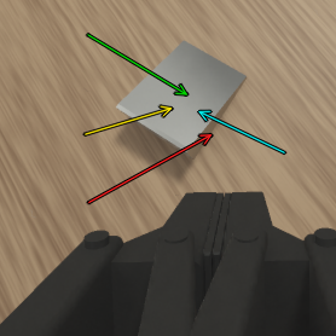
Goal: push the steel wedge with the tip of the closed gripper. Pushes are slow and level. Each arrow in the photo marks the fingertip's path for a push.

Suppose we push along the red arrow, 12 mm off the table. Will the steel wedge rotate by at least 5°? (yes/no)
yes

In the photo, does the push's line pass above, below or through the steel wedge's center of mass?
Below it

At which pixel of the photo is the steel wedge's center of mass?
(179, 104)

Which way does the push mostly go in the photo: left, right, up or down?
right
